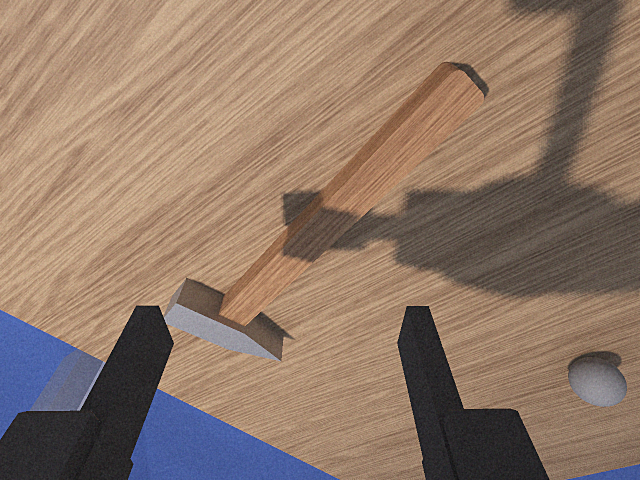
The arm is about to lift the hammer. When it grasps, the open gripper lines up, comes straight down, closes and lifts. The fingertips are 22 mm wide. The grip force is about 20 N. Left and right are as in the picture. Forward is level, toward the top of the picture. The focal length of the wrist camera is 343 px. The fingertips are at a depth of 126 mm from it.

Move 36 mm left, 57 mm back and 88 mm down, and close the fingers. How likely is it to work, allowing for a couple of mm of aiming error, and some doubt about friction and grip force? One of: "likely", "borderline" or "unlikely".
likely

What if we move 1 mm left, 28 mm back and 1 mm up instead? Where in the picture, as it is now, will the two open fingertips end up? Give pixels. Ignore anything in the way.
(182, 370) and (389, 369)

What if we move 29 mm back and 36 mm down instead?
(207, 304) and (378, 304)
